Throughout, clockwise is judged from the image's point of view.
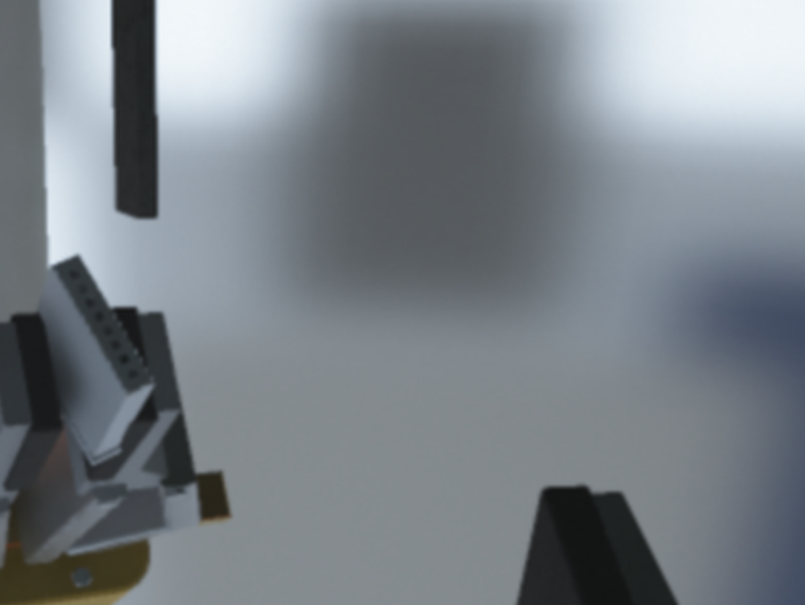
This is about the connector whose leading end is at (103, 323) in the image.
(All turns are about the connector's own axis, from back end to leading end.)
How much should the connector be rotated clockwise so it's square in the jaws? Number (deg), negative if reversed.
+19
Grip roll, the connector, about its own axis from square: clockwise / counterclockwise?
counterclockwise
